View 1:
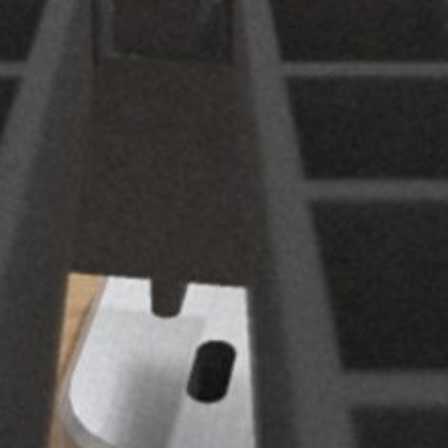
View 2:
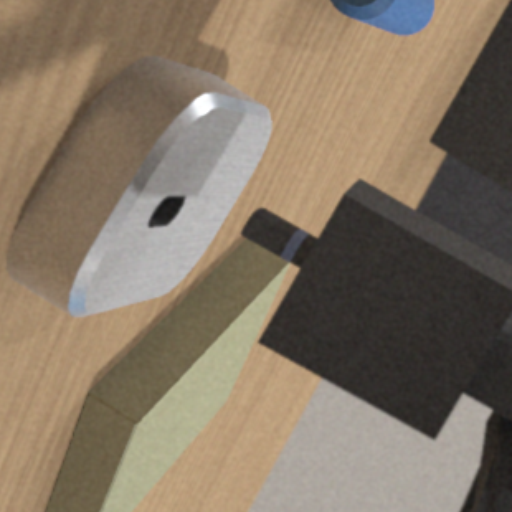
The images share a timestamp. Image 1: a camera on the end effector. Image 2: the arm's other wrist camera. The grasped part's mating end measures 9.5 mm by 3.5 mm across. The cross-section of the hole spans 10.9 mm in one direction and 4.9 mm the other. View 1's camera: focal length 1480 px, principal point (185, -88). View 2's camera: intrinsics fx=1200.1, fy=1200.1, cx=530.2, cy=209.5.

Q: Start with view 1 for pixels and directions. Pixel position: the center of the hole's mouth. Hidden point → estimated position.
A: (211, 370)
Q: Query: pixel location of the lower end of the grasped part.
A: (170, 296)
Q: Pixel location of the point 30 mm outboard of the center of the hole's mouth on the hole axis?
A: (213, 152)
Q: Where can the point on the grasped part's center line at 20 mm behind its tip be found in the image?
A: (169, 137)
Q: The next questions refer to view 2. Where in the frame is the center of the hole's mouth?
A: (167, 211)
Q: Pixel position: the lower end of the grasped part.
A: (251, 220)
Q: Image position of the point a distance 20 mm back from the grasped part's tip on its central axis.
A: (384, 295)
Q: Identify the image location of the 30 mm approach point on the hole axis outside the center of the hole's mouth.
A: (361, 331)
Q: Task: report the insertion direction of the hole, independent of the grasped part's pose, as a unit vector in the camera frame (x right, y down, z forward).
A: [-0.85, -0.52, 0.02]
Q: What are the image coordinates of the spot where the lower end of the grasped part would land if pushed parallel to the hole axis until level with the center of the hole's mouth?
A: (186, 180)
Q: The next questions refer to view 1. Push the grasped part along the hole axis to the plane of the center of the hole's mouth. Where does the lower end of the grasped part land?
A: (171, 365)
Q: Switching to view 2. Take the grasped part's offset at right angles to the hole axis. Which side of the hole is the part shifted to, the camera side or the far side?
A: The camera side, 0.9 mm.
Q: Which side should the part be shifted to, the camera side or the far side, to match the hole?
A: The far side, 0.9 mm.
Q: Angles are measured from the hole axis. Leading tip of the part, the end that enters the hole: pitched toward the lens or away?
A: Toward the lens
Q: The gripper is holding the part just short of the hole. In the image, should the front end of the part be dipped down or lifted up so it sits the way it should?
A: up
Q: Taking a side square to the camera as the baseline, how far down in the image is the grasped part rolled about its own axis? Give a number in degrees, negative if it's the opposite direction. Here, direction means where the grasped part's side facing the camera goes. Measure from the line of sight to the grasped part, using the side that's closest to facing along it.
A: 11
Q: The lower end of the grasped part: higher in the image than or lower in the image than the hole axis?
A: Higher
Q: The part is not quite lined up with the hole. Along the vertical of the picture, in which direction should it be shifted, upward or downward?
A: Downward
